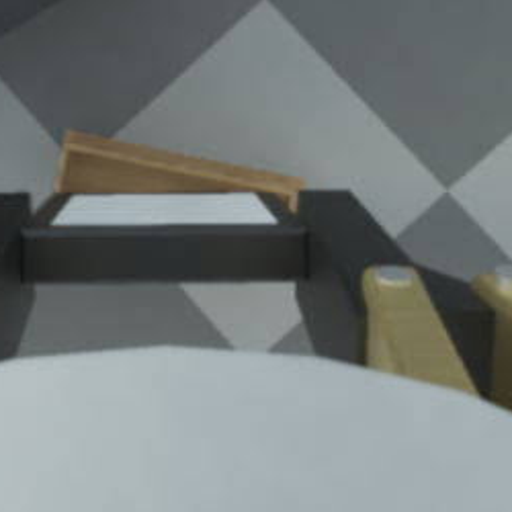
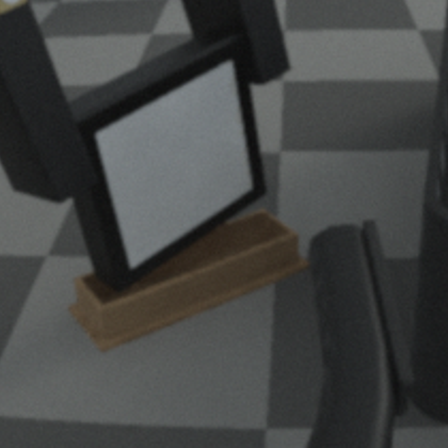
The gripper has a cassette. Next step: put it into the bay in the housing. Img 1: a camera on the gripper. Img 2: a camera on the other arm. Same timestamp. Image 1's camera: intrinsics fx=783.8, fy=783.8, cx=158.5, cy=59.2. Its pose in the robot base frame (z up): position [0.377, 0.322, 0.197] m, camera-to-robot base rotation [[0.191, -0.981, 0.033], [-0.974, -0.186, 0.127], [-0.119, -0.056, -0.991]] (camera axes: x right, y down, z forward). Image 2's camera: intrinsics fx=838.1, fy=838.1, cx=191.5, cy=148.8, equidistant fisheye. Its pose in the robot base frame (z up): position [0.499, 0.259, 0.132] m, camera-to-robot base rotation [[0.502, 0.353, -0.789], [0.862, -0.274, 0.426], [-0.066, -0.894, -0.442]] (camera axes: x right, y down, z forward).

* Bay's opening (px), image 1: (171,199)
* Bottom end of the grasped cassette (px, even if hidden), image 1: (164,212)
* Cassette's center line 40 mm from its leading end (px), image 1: (164,252)
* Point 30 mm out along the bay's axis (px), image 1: (155,219)
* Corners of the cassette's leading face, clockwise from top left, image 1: (60,196), (267,194), (268,227), (60,229)
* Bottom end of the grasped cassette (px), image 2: (185,237)
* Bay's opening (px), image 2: (188,255)
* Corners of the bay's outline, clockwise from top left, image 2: (80,278), (262,211), (291,232), (103,305)
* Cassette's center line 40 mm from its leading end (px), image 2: (153,85)
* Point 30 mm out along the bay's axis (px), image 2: (179,140)
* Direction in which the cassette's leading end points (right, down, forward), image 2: [0.17, 0.86, 0.48]
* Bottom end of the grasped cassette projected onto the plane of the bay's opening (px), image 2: (186,249)
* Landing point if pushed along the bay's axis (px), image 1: (165,210)
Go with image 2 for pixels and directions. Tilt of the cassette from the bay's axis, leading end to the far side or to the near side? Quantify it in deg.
Far side, 3 degrees
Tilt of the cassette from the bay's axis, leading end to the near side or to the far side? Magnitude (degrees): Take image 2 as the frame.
Far side, 3 degrees
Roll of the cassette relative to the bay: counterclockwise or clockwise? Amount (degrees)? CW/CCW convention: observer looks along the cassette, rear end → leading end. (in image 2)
Counterclockwise, 12 degrees
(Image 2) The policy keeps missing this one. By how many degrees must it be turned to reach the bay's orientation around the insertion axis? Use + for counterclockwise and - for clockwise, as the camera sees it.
-12°
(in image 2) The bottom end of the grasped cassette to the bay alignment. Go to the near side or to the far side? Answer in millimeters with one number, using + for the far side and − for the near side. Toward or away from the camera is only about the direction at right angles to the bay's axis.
-3
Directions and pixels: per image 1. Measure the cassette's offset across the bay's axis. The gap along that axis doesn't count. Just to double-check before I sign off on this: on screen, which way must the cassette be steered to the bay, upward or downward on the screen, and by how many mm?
Upward, 2 mm
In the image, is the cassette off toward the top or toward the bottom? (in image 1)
Bottom
